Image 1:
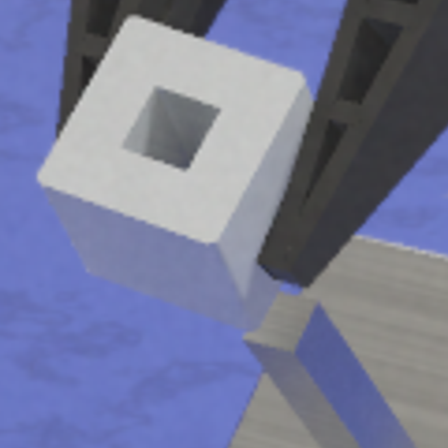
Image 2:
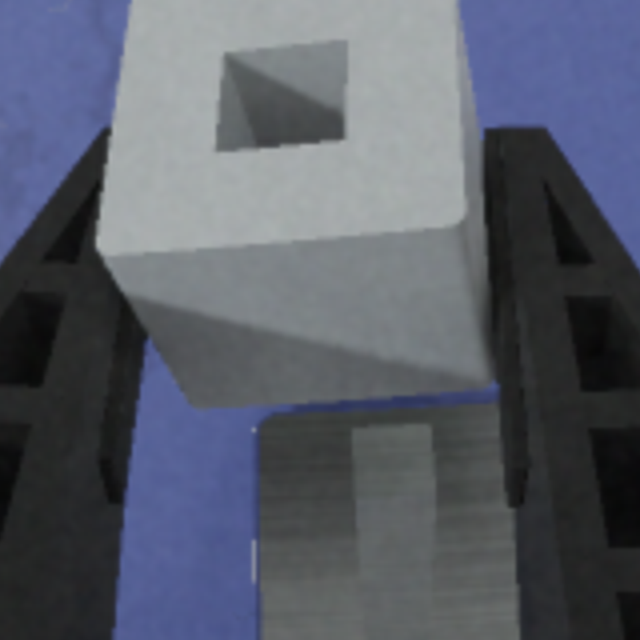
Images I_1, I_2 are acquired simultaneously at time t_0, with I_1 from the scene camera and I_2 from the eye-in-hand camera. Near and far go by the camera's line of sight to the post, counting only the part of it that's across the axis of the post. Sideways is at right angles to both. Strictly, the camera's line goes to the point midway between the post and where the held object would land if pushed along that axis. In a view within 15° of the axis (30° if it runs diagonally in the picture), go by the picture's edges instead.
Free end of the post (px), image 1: (279, 319)
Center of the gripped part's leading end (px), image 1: (214, 222)
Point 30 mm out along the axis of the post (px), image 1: (171, 164)
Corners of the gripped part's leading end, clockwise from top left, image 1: (173, 112), (344, 171), (256, 336), (83, 272)
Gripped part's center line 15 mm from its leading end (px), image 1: (177, 141)
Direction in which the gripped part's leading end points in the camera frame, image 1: [0.15, 0.40, 0.90]
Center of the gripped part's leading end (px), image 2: (341, 270)
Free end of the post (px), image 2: (393, 460)
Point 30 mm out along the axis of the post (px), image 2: (390, 236)
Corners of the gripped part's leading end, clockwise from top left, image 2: (207, 165), (481, 138), (497, 390), (186, 412)
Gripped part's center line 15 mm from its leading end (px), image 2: (291, 123)
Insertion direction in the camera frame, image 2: [0.02, 0.69, 0.72]
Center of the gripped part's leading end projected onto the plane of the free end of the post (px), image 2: (352, 440)
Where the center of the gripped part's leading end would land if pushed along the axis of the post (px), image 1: (298, 342)
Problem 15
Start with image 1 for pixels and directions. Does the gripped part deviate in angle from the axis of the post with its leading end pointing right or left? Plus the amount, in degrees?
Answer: Left, 5 degrees
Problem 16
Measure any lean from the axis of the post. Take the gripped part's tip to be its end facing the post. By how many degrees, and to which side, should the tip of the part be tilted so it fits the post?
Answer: 5° to the right
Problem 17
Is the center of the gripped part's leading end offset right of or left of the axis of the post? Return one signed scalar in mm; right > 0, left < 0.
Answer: 0
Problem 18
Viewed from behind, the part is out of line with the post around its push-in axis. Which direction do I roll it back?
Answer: Counterclockwise
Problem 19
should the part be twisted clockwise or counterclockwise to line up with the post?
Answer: counterclockwise
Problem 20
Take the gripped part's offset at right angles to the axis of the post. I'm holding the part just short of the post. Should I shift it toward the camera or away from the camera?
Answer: I should shift it away from the camera.
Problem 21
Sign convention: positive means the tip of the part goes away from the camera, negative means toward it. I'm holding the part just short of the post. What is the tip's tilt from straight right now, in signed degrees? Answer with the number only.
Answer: 6
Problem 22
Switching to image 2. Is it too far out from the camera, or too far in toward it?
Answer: Too far out from the camera, 2 mm.
